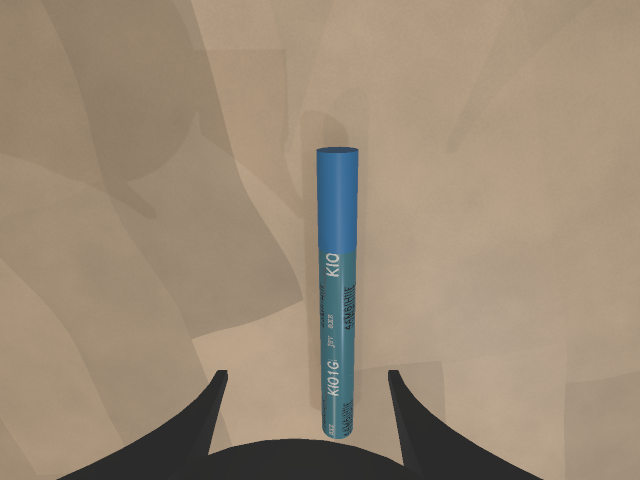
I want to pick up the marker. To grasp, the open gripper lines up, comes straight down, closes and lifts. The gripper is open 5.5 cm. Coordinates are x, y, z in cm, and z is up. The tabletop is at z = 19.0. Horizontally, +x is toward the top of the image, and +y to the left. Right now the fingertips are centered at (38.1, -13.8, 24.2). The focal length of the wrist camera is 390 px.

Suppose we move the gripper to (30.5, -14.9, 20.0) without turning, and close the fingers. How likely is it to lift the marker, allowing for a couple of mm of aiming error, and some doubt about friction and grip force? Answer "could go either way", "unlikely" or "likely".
unlikely

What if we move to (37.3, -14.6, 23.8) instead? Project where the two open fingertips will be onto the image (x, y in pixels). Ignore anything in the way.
(256, 381) and (409, 381)

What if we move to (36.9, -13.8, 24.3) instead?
(229, 403) and (386, 403)

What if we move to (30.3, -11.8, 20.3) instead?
(219, 443) and (327, 443)

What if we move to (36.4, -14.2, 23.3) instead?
(248, 394) and (393, 394)

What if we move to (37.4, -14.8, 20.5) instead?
(271, 326) and (397, 326)
